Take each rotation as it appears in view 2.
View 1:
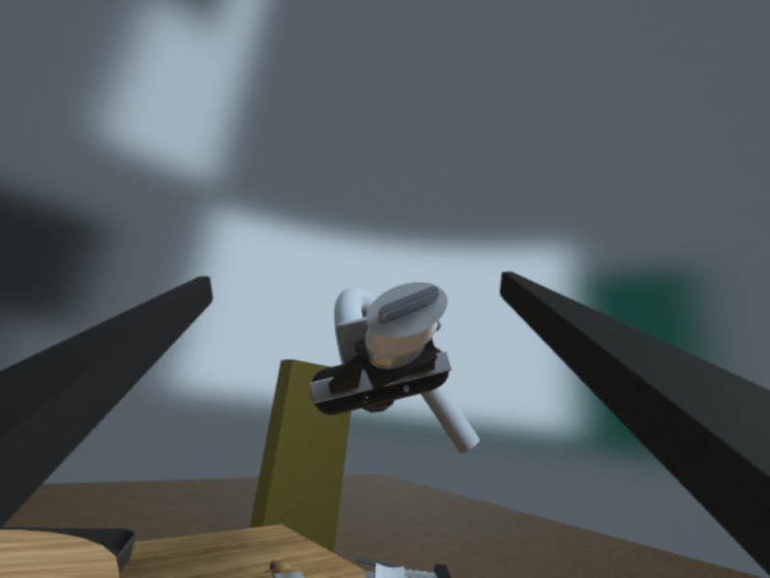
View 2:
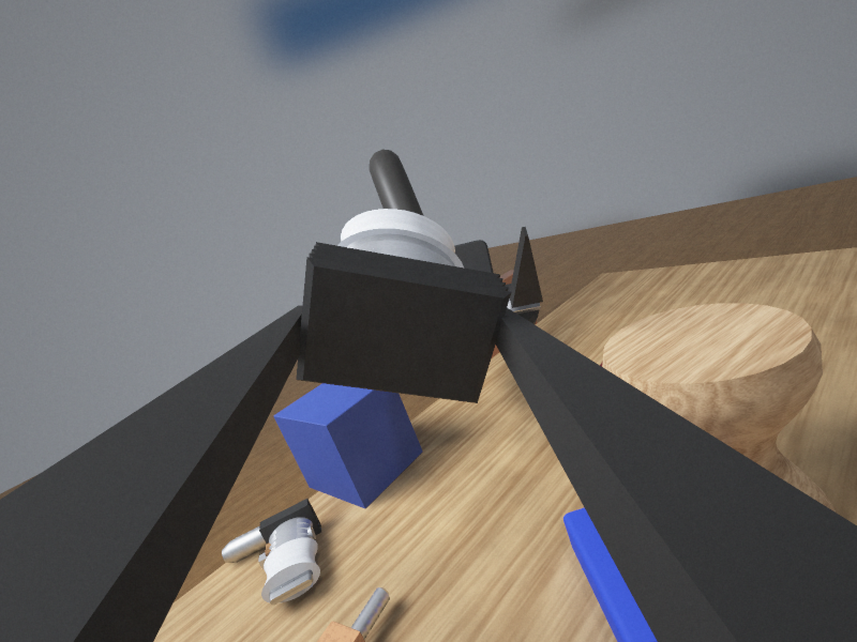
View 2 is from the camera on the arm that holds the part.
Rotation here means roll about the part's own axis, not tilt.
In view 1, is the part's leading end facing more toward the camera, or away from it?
toward
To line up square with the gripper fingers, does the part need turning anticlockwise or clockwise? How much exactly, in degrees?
anticlockwise, 11 degrees
